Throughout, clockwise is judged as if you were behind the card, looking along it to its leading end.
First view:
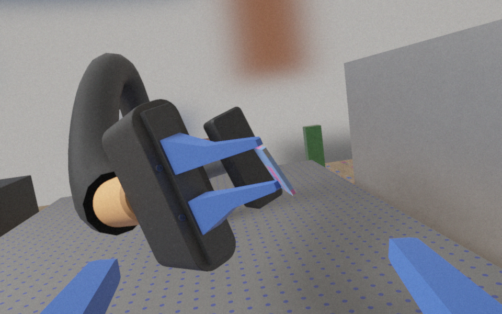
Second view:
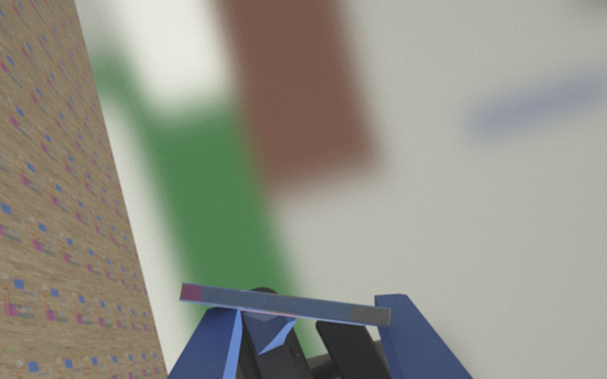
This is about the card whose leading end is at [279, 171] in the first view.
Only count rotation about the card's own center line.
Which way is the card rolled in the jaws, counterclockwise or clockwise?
Clockwise
